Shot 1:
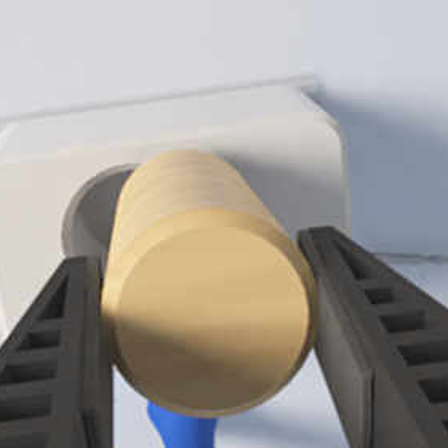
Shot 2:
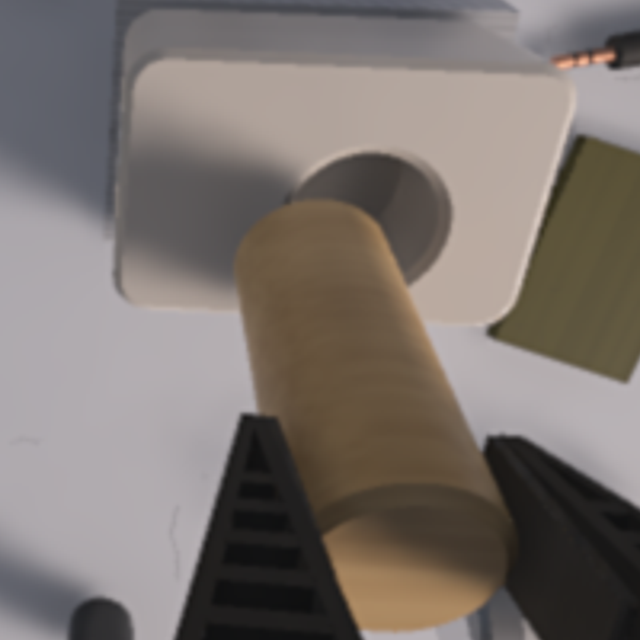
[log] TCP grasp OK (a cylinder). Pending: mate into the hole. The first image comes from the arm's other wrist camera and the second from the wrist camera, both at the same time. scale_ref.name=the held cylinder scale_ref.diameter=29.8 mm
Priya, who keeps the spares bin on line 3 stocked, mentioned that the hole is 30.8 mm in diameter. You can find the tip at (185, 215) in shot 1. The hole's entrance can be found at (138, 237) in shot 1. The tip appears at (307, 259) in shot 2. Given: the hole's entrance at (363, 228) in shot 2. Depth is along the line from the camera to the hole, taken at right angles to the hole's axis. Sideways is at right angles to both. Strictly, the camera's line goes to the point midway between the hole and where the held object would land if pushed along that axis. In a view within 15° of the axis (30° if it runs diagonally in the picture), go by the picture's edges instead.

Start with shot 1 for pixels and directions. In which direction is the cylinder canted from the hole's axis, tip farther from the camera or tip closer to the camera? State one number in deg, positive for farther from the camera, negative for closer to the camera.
6.9

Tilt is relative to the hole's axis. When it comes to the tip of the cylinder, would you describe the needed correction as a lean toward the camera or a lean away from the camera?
Toward

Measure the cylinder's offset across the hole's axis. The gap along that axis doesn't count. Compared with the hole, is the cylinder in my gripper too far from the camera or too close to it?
It's too close to the camera.

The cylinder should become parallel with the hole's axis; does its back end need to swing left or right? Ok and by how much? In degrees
0.2 degrees right

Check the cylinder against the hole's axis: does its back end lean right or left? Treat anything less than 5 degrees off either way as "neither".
neither
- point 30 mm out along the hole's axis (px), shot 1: (140, 287)
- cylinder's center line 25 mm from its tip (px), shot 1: (191, 239)
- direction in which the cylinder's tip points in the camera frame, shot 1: [-0.09, -0.22, 0.97]
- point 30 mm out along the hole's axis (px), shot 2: (404, 298)
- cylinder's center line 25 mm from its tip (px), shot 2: (331, 336)
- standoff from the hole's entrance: 0.53 cm
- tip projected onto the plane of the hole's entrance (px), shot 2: (303, 248)
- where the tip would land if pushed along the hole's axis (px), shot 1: (183, 208)

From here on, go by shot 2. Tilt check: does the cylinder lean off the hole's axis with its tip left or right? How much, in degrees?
3.6 degrees right

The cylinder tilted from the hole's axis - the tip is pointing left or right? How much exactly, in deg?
3.6 degrees right
